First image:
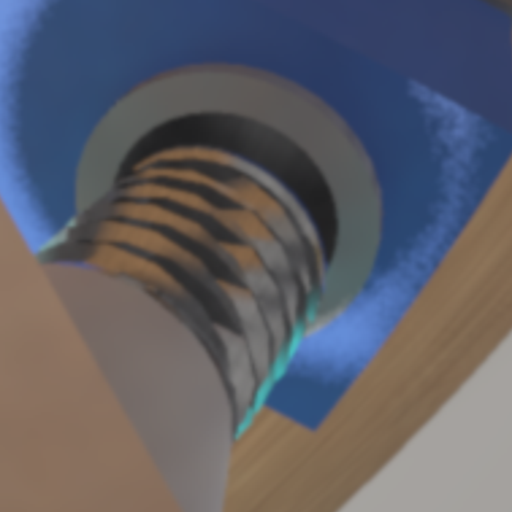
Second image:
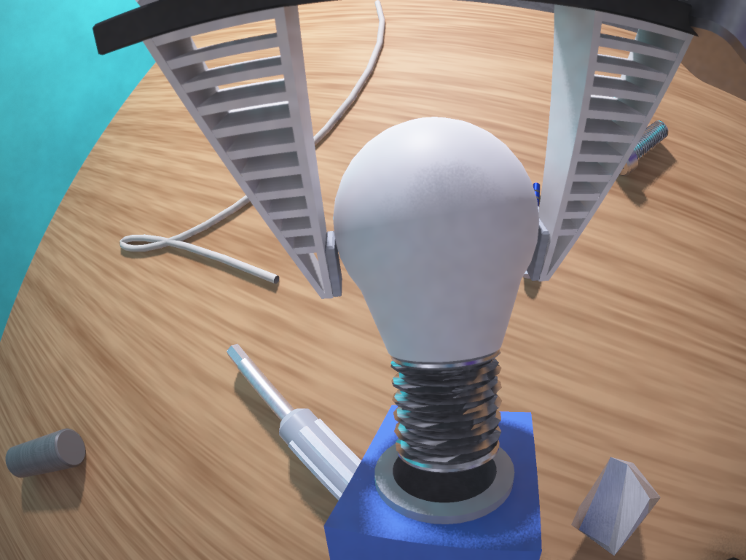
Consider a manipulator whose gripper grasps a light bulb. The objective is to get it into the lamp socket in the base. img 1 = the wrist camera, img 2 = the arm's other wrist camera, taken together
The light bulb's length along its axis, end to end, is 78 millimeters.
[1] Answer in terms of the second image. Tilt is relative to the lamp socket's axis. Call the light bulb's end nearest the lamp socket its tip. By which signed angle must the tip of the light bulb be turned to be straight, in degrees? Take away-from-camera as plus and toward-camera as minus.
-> +8°

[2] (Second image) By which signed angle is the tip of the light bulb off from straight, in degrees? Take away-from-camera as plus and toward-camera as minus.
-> -8°

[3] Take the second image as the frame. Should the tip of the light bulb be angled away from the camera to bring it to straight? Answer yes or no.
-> yes

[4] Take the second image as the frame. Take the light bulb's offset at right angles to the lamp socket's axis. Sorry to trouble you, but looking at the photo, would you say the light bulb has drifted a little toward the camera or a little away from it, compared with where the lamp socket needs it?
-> toward

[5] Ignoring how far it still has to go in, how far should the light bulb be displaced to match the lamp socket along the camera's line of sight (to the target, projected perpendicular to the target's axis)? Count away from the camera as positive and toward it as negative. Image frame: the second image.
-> +1.1 mm

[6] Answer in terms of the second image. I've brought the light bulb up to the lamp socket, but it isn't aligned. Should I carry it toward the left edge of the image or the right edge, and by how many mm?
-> The left edge, 0.7 mm

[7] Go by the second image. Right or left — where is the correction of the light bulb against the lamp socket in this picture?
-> Left

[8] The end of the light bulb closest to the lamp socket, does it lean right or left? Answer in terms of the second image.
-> It leans right.

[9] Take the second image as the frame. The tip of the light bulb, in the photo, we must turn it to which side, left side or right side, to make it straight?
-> left
